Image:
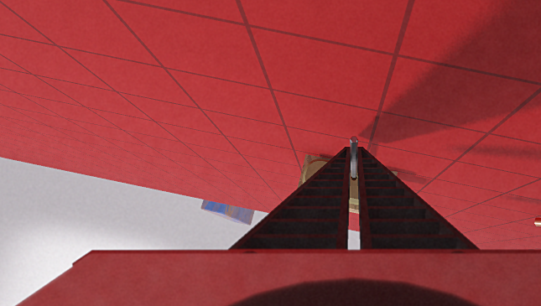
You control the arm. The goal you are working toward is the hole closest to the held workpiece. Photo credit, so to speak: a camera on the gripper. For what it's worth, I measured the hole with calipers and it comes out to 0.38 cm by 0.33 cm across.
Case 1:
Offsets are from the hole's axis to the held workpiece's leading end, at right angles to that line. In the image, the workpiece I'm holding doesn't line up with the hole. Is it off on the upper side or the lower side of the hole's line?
lower

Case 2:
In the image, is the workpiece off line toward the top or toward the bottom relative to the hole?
Toward the bottom

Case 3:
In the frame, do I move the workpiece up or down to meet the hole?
up
